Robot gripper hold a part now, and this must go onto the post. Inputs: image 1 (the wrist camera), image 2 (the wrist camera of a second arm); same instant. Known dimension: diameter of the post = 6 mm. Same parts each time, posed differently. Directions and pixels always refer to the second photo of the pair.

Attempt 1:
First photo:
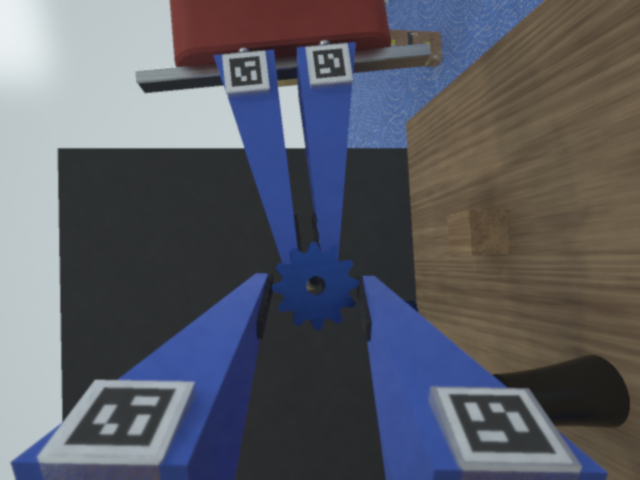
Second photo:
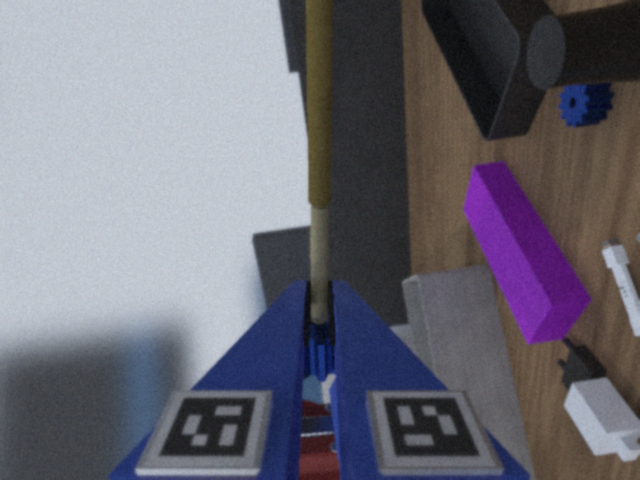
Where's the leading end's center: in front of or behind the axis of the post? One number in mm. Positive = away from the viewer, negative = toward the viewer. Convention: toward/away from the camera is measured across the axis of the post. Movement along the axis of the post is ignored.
2.1

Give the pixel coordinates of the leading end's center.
x=318, y=320

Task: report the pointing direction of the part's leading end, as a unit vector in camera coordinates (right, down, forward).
[-0.04, -0.93, -0.38]

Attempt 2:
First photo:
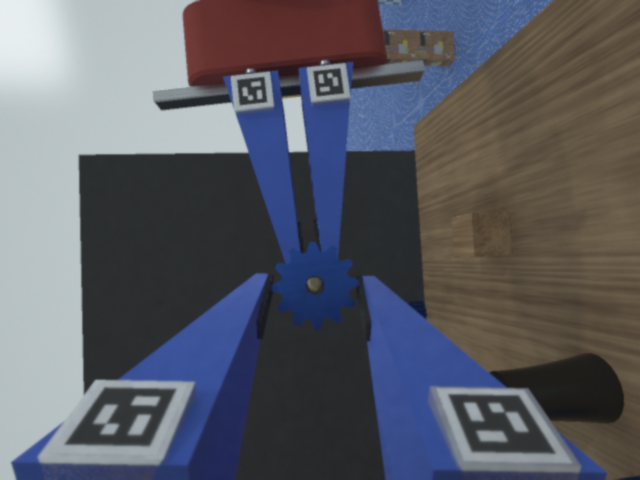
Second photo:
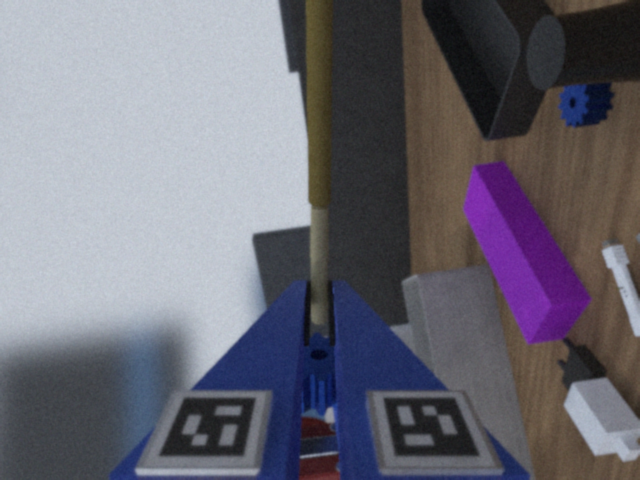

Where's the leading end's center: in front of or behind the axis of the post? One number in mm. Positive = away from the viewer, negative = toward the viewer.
2.0

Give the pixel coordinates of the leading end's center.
x=318, y=354

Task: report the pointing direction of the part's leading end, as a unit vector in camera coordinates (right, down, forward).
[-0.01, -0.93, -0.36]

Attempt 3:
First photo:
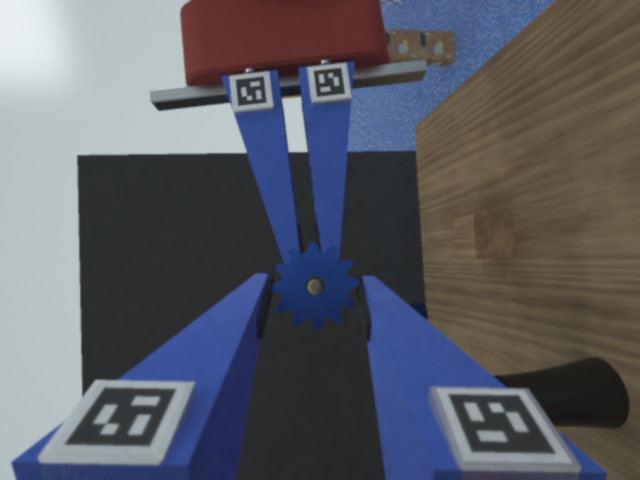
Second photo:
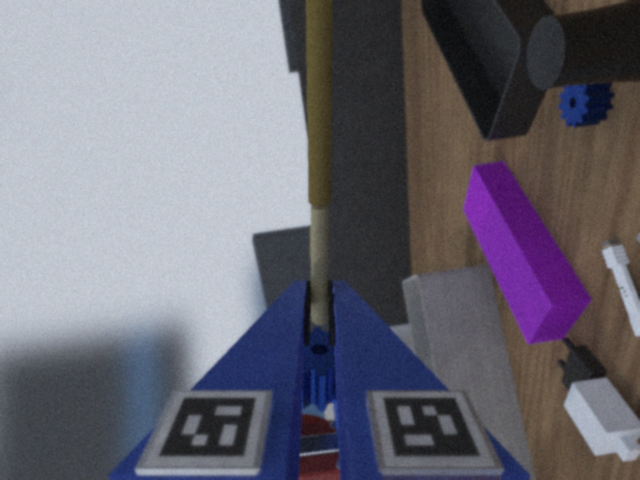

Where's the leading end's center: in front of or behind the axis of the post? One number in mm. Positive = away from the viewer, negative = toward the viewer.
0.0

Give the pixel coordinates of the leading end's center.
x=319, y=349

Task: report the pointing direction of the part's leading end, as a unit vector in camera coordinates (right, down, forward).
[0.00, -0.93, -0.37]

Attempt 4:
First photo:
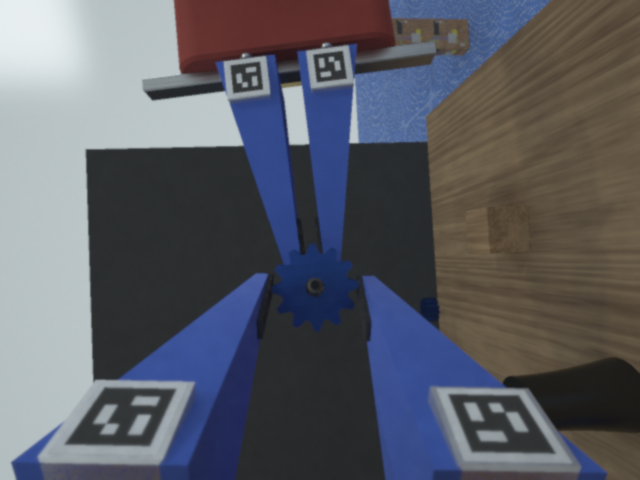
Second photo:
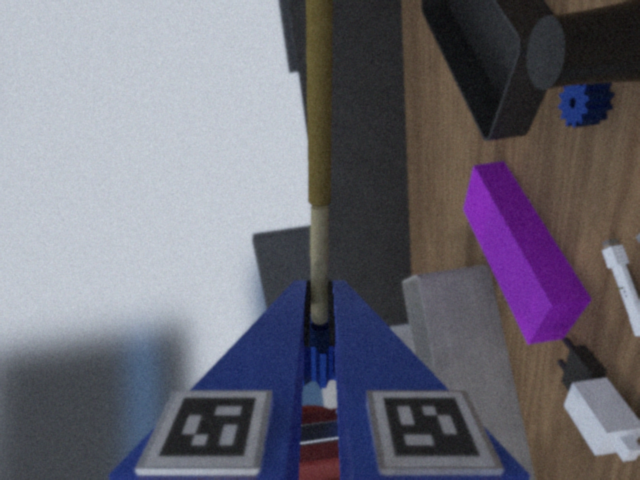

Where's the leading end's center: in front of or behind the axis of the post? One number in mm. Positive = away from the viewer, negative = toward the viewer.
-0.3

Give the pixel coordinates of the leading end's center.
x=319, y=325

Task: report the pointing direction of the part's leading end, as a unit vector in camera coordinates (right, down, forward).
[-0.01, -0.90, -0.44]

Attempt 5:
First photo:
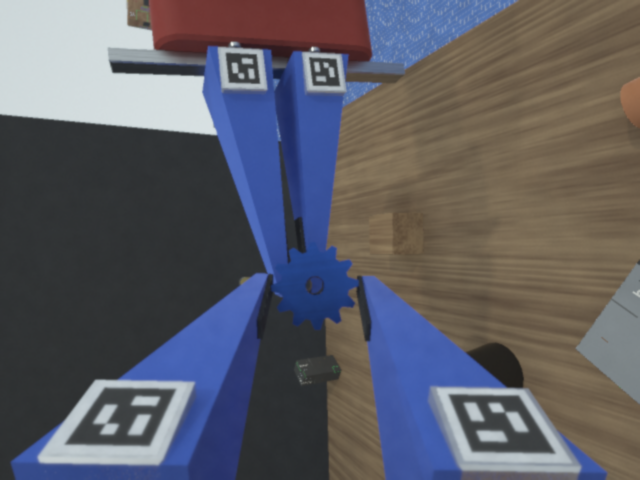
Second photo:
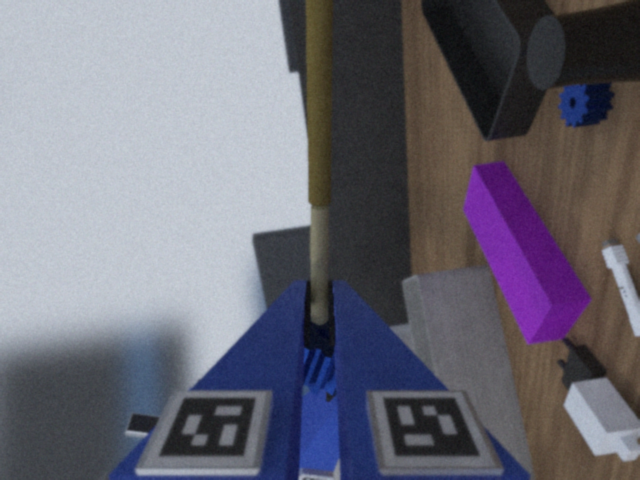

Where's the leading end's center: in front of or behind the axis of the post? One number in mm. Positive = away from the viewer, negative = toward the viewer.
0.6

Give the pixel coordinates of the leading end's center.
x=324, y=333

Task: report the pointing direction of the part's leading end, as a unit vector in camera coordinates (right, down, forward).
[0.31, -0.91, -0.29]
